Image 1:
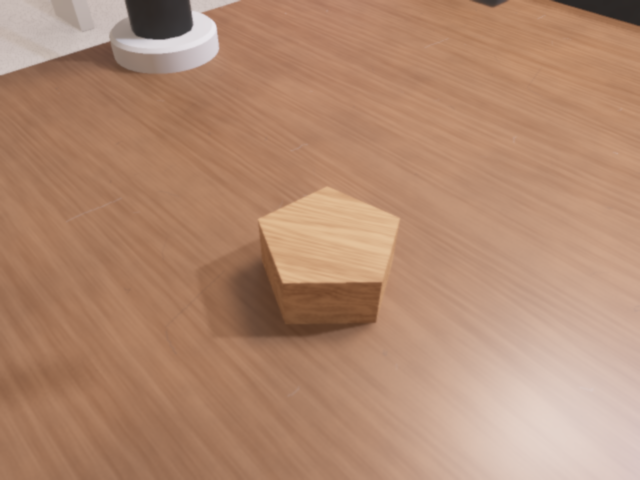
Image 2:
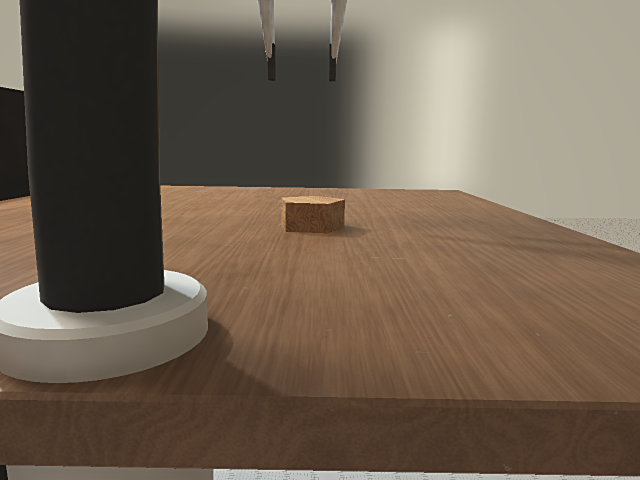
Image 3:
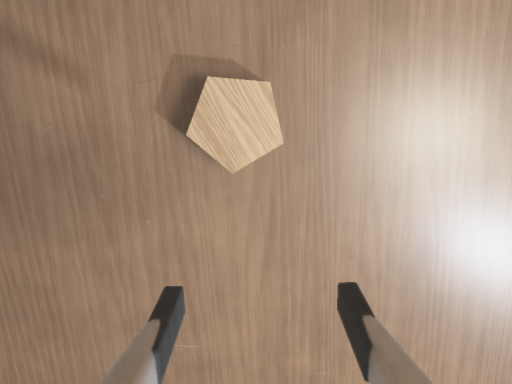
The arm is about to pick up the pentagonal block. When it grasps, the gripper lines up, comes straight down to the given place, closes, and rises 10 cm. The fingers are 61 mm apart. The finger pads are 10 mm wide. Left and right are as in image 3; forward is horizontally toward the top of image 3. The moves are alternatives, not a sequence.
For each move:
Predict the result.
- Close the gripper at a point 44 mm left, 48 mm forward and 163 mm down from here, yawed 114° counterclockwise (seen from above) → A finger hits the table on the way in.
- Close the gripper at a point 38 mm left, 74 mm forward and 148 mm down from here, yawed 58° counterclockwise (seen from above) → It's held firmly, and lifts cleanly.
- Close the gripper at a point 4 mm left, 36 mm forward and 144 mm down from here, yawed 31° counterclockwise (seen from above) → It's held firmly, and lifts cleanly.
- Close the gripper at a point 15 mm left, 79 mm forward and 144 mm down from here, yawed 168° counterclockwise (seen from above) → It's held firmly, and lifts cleanly.
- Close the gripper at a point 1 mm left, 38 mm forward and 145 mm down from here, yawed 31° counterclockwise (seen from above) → It's held firmly, and lifts cleanly.
